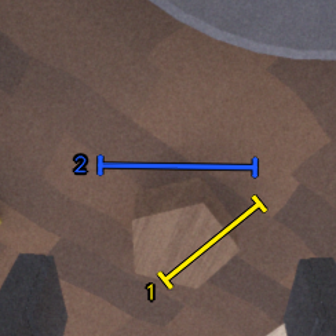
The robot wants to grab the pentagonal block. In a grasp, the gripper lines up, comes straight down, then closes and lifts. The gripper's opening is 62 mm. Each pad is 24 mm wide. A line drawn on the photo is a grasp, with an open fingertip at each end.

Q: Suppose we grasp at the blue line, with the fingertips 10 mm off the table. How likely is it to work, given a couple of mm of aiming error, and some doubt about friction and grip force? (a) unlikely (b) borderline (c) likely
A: a
